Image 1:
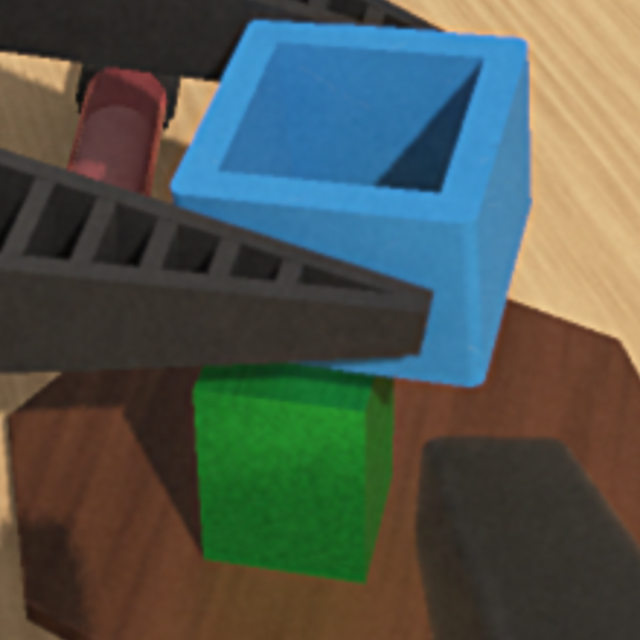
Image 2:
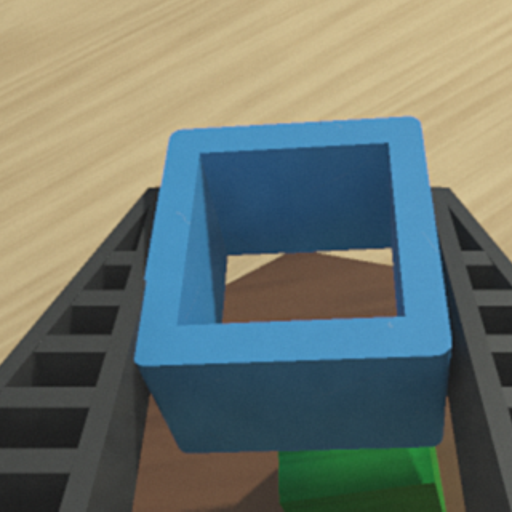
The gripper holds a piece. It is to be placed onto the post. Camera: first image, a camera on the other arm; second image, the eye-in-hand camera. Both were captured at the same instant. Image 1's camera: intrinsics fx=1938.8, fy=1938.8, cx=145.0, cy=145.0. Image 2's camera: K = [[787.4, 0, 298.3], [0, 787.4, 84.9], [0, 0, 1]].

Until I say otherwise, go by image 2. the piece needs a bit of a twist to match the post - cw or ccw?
ccw
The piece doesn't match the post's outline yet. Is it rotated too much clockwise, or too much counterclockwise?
It's rotated too much clockwise.
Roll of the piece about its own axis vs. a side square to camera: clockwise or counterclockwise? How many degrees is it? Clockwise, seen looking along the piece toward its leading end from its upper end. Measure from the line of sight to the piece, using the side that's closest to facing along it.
clockwise, 9°
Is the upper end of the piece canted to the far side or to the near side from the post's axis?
near side
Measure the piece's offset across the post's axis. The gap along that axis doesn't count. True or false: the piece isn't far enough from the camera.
False
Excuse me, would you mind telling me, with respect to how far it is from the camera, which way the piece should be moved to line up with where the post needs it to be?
Nearer the camera
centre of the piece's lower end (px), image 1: [368, 273]
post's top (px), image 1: [296, 347]
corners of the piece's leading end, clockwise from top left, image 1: [271, 172], [534, 198], [482, 390], [193, 352]
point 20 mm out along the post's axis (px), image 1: [292, 188]
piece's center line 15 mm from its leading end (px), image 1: [358, 159]
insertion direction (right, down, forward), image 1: [0.06, 0.85, 0.52]
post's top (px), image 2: [349, 415]
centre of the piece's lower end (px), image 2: [309, 327]
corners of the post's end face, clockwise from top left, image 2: [275, 358], [411, 337], [435, 482], [278, 502]
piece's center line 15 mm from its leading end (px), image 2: [297, 257]
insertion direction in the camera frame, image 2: [0.21, 0.73, 0.65]
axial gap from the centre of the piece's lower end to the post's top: 9 mm
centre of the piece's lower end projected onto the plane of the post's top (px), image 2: [323, 363]
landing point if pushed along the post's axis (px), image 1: [368, 340]
